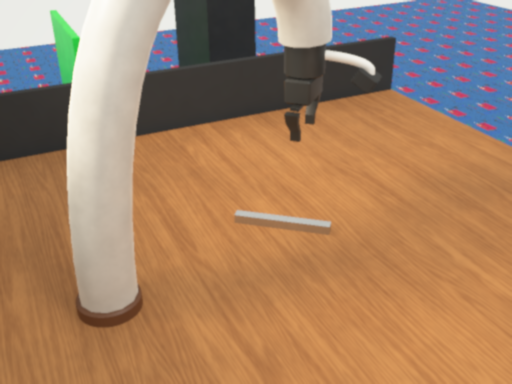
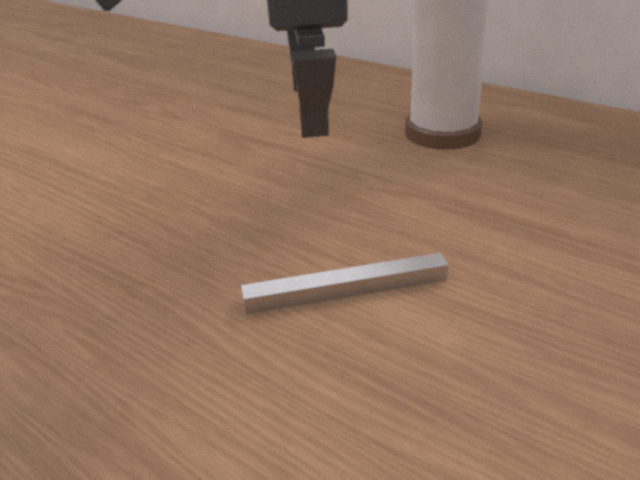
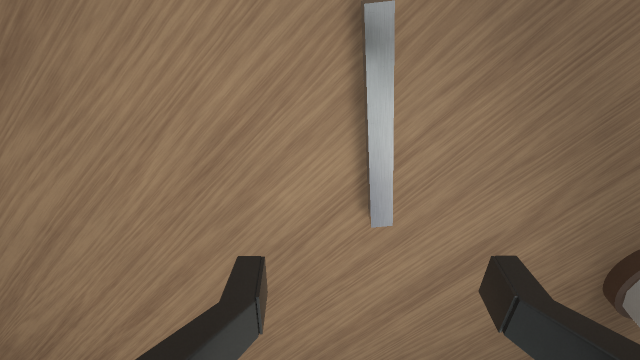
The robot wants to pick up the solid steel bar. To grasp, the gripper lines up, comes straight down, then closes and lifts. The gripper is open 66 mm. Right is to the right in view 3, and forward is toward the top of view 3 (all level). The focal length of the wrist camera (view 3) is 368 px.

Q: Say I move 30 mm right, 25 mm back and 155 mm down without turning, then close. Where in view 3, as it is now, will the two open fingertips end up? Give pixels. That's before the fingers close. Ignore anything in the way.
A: (334, 130) and (428, 131)

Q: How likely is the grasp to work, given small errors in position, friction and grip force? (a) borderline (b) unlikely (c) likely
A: c
